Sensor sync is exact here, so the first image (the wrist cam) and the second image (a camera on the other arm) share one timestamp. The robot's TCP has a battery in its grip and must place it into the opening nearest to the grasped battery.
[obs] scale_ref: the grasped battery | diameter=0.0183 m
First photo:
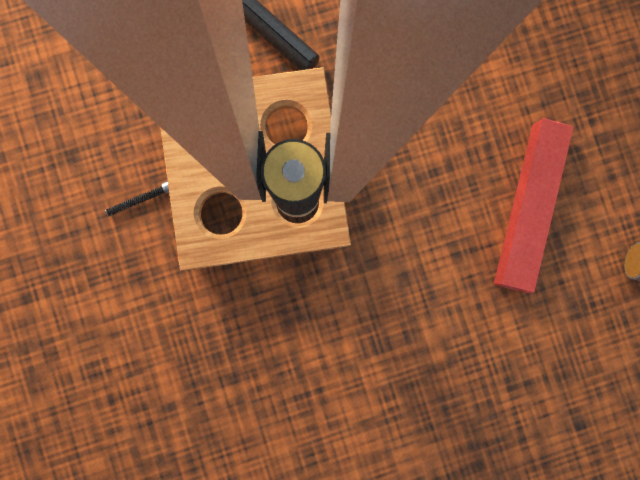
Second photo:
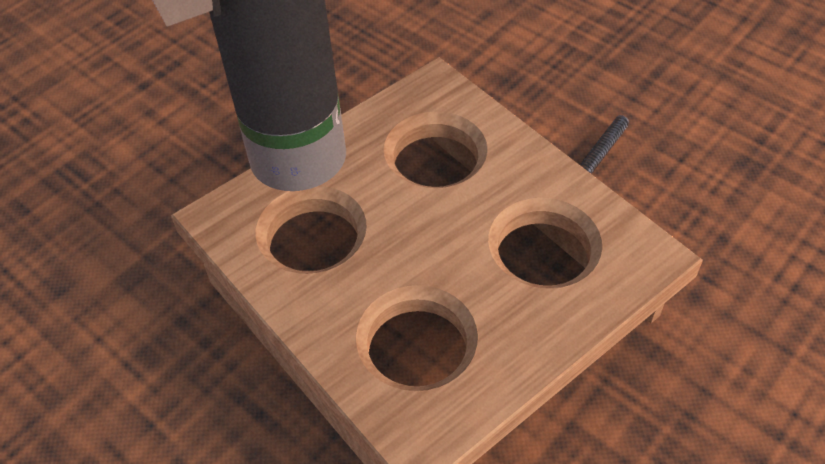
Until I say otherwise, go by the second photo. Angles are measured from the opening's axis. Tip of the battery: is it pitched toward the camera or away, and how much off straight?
Toward, 2.1°
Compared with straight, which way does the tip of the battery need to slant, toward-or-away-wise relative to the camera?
Away from the camera
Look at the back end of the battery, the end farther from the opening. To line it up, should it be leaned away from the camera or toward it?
Toward it
